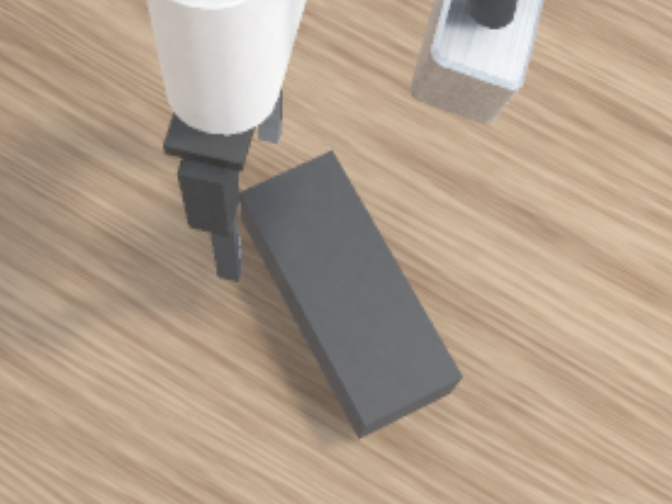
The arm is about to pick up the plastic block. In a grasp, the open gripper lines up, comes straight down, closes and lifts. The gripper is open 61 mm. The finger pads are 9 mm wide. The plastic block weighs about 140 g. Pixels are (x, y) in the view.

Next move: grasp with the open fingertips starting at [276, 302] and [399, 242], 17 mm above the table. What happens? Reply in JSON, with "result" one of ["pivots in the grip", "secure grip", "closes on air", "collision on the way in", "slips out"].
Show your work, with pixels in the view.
Way in: clear.
The fingers overlap it by 13 mm from their tips.
Width at the pads: 44 mm
Once gripped, the pads press on it head-on.
Weight: about 140 g
Center of mass: [345, 294], 10 mm horizontally from the middle of where it's gripped
The pads can hold that.
Answer: {"result": "secure grip"}
